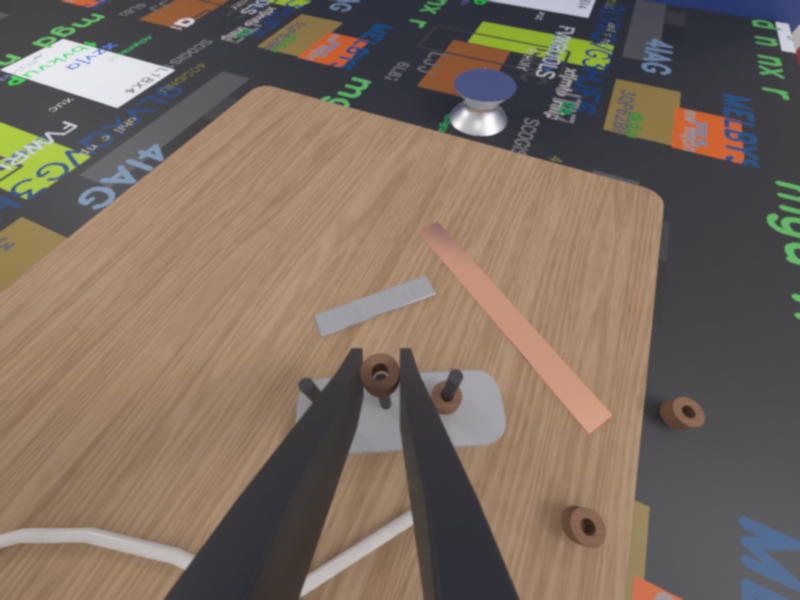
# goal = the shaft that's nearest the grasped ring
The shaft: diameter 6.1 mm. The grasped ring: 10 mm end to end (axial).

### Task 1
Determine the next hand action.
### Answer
It's lined up and straight, so push it straight on.
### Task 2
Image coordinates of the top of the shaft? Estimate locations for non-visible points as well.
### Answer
(381, 380)
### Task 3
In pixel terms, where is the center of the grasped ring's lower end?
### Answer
(381, 379)
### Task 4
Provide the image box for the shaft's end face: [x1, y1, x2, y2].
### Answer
[373, 373, 388, 387]
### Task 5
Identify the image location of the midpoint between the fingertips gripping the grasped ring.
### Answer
(381, 372)
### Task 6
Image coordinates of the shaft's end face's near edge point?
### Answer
(382, 387)
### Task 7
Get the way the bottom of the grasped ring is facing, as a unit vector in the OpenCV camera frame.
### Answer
[0.00, 0.50, 0.86]
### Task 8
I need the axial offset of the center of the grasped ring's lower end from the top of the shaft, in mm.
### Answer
1.0
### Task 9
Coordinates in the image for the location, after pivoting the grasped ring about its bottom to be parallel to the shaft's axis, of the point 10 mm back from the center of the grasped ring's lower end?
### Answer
(379, 371)
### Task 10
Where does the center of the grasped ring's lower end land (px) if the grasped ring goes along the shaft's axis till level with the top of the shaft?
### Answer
(381, 380)
